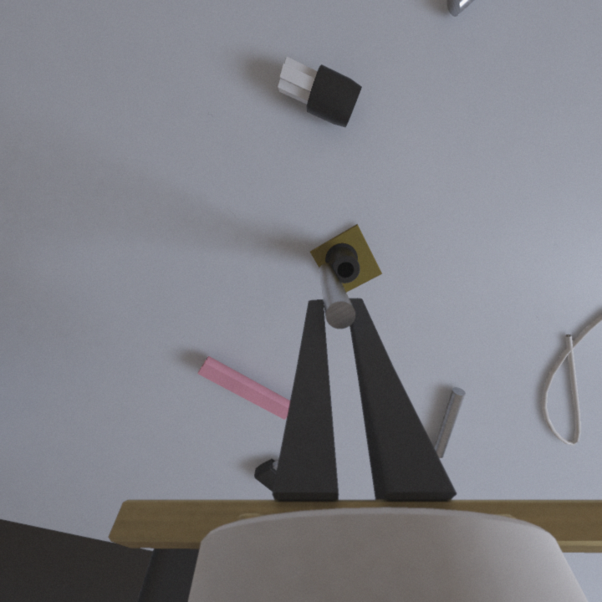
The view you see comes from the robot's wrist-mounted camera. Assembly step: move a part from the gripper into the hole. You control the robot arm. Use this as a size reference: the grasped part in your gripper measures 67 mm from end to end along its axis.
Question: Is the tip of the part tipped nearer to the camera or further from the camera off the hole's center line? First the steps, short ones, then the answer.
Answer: If it were straight, the part would be seen about 18° from end-on
It's seen about 11° from end-on
Its tail end leans 18 - 11 = 7° nearer to the camera, so its tip points further from the camera
Final answer: further

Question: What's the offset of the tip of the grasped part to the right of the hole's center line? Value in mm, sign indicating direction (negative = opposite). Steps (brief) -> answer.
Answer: Tip at [327, 271], hole at [345, 269]
Gap along the axis ≈ 1.7 mm
Pushed straight in, it lands at [326, 270]
Its miss has a component of 18.1 px to the left
Scale that way ≈ 1.92 px/mm
Offset = 18.1 / 1.92 = 9.4 mm
Final answer: -9.4

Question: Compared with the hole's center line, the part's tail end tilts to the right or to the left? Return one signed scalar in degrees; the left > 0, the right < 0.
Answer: -2

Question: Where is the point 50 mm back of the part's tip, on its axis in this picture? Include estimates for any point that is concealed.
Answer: [335, 298]

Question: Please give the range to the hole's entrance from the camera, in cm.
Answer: 14.4 cm

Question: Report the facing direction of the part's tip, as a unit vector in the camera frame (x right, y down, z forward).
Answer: [0.04, -0.30, 0.95]

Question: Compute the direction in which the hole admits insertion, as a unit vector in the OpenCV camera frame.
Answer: [0.03, -0.41, 0.91]

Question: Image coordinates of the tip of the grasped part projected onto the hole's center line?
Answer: [346, 270]

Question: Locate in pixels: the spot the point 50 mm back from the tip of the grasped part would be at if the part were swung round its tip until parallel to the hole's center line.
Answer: [334, 314]
